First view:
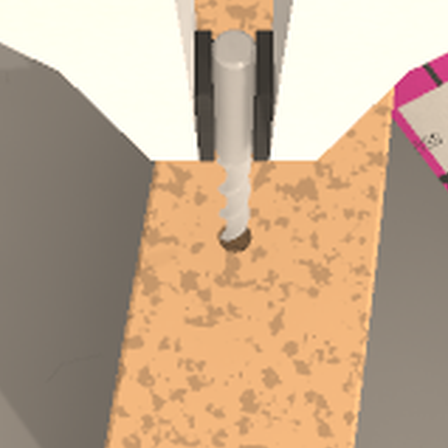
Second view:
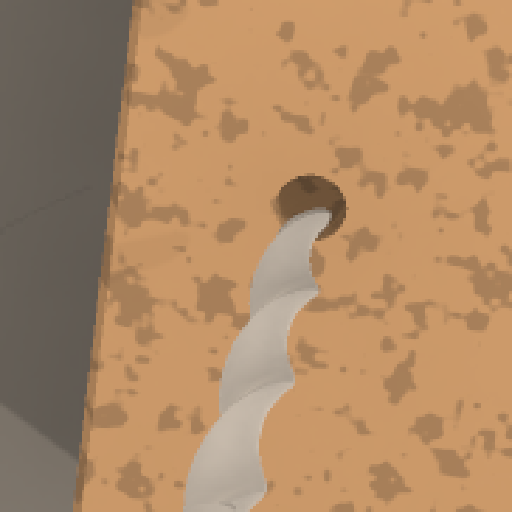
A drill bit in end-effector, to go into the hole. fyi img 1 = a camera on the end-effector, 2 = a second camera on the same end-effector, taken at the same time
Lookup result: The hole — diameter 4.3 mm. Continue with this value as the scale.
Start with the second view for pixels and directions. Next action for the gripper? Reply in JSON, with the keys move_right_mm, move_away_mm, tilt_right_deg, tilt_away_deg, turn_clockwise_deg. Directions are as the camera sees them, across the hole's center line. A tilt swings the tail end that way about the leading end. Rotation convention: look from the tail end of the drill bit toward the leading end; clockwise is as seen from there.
{"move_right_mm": 0.1, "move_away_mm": 0.0, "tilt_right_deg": 0, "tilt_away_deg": 0, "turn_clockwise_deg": 0}
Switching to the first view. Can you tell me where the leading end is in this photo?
(234,231)
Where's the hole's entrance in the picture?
(235,236)
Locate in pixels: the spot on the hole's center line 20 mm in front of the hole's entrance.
(235,187)
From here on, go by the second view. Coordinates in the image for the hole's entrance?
(310,208)
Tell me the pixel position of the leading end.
(303,226)
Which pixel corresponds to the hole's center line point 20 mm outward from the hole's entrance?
(258,388)
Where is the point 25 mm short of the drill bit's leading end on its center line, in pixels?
(230,474)
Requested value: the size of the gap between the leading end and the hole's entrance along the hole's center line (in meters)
0.0024 m
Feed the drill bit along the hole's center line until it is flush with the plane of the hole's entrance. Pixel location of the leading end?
(308,208)
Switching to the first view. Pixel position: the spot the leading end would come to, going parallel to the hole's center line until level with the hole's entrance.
(234,236)
